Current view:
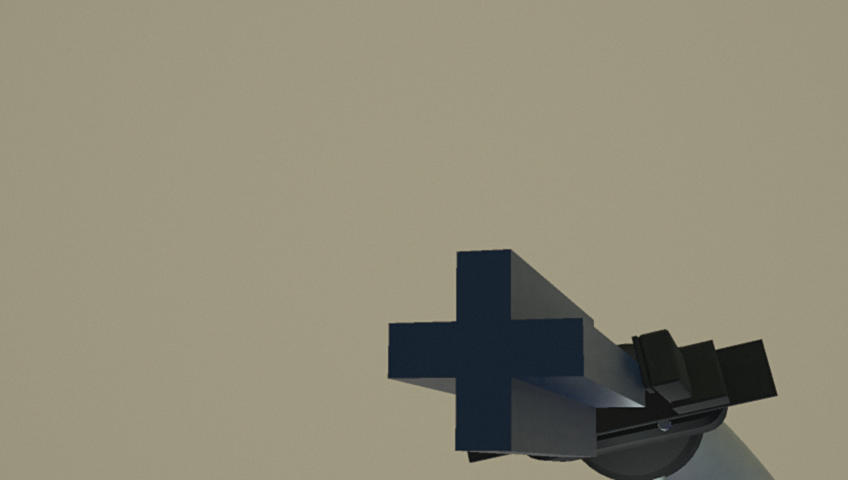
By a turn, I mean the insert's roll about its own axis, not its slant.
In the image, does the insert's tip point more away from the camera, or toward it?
Toward
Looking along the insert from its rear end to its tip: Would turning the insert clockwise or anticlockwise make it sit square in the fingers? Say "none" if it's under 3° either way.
Clockwise
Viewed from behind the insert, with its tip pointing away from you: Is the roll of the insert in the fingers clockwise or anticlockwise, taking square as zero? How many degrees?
12° anticlockwise
